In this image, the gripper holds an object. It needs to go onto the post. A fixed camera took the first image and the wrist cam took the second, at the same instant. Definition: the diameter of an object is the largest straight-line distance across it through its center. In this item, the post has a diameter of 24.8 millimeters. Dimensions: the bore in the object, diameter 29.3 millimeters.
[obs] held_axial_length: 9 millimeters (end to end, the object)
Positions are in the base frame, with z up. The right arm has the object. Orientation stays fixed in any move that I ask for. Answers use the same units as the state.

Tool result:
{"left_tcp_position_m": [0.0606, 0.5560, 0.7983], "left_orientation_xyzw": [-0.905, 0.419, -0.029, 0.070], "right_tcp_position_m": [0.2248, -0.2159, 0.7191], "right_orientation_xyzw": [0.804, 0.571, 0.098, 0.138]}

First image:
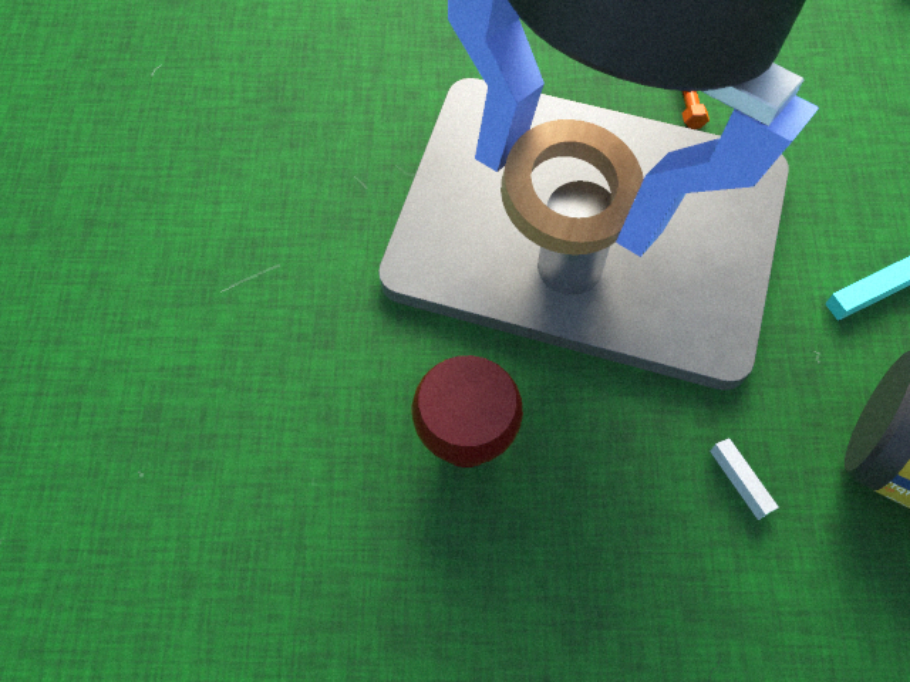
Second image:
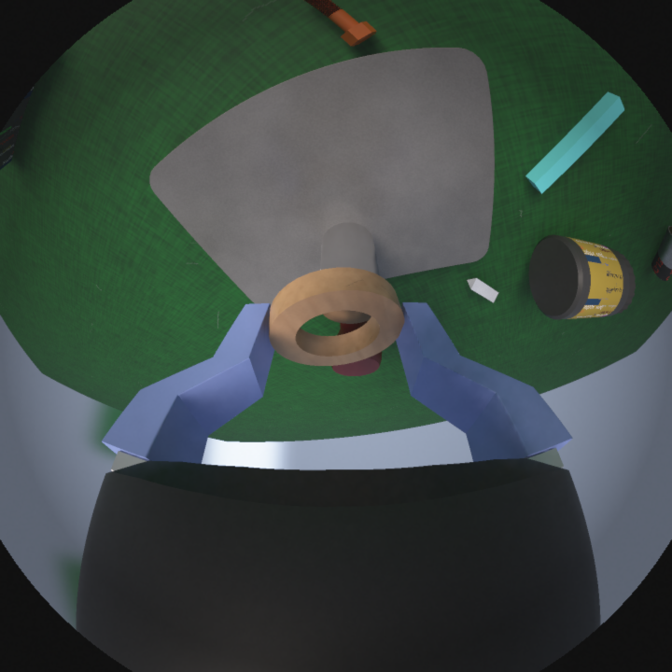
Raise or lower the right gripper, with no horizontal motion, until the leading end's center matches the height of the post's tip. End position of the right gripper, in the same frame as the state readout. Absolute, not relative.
[0.2248, -0.2159, 0.7146]
